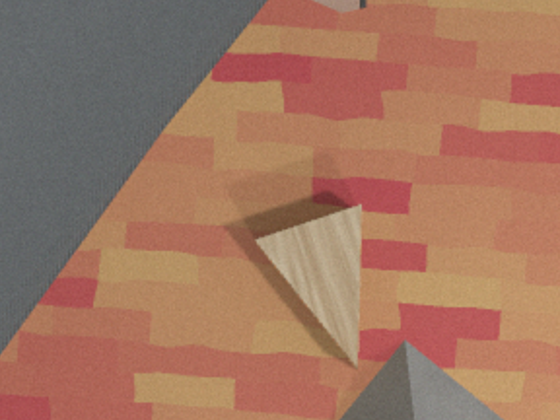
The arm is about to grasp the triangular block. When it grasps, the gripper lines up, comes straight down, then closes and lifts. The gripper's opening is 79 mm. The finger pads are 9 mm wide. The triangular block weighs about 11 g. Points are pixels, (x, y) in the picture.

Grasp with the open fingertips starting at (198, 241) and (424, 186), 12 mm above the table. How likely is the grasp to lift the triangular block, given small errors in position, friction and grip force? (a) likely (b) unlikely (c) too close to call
c
